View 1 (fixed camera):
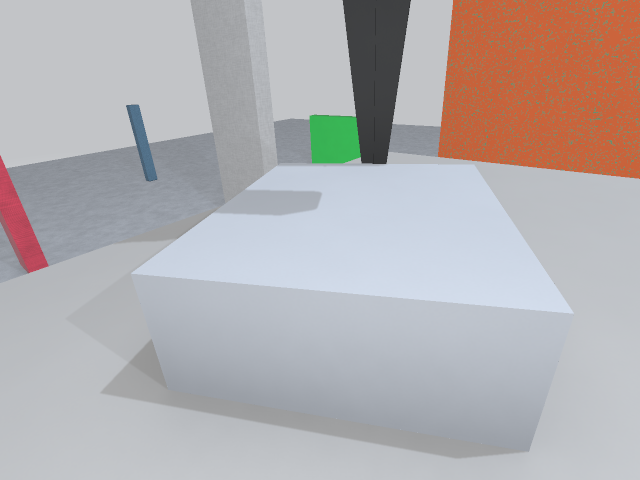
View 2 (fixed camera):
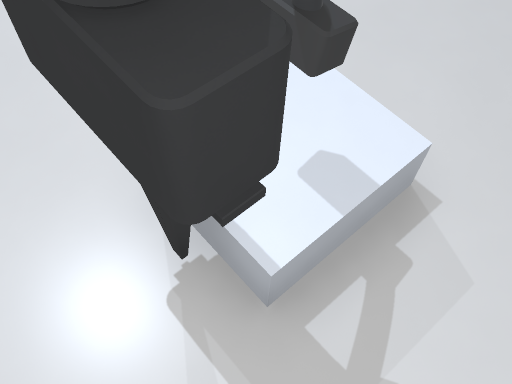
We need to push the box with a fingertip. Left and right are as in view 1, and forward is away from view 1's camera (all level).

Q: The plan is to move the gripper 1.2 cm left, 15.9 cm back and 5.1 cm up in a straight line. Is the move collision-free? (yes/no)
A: no
